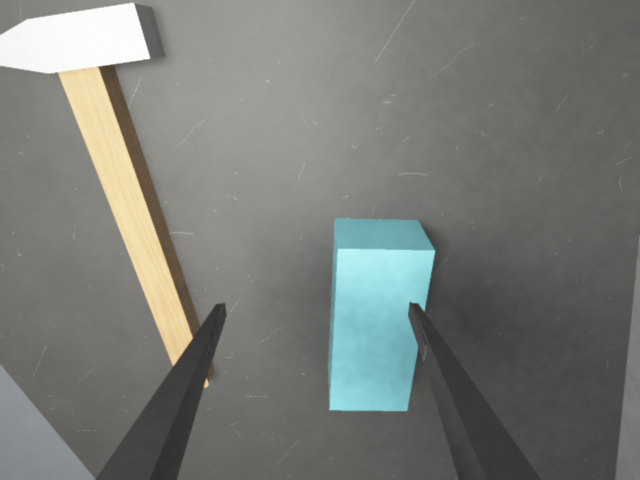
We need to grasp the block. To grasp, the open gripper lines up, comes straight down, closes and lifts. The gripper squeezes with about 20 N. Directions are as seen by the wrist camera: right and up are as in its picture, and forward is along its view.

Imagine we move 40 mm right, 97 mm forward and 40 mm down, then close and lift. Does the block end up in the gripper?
No

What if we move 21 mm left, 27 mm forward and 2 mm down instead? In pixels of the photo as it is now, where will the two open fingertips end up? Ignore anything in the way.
(196, 303) and (353, 302)

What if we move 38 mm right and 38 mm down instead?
(318, 400) and (500, 399)

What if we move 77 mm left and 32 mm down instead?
(40, 385) and (223, 384)

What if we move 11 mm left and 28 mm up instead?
(199, 241) and (381, 240)

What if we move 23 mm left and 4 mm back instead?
(167, 311) and (354, 310)

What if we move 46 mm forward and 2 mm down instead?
(246, 298) and (389, 298)

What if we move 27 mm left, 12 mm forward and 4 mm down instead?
(171, 313) and (342, 312)
